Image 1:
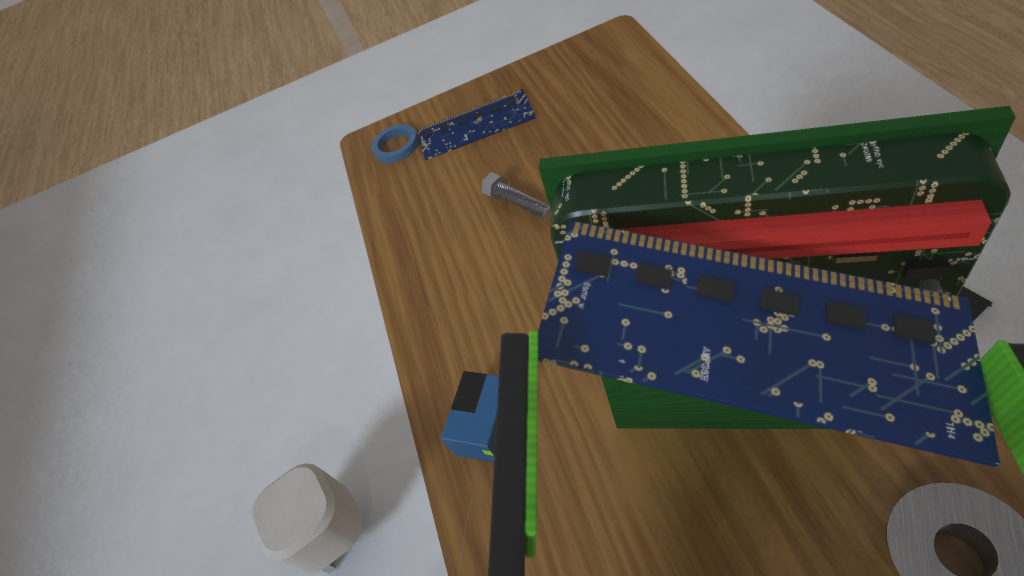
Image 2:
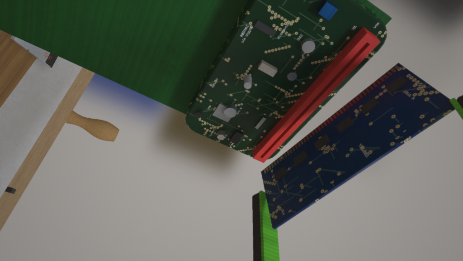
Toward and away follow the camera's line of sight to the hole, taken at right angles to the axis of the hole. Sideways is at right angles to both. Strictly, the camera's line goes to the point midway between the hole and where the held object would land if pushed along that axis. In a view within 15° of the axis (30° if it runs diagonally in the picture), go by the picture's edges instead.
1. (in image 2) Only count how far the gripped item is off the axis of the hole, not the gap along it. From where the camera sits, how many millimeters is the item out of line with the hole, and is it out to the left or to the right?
6.9 mm, to the right
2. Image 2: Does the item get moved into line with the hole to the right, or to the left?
left
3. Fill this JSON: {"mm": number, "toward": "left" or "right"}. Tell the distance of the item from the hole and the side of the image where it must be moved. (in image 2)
{"mm": 6.9, "toward": "left"}
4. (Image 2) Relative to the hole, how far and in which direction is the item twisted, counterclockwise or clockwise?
It's twisted 14° clockwise.
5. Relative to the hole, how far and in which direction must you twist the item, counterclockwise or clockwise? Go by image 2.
Twist it 14° counterclockwise.
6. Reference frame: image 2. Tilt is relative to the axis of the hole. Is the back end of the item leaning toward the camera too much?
Yes
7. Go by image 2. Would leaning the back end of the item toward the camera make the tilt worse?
Yes
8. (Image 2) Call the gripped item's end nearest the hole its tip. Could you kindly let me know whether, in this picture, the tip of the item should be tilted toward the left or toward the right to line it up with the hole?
The tip should be tilted toward the right.
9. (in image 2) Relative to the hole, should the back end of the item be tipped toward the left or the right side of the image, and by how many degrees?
Toward the left side, 9 degrees
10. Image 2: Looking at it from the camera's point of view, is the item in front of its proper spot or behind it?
behind
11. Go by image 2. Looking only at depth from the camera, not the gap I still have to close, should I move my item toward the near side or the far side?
Toward the near side.
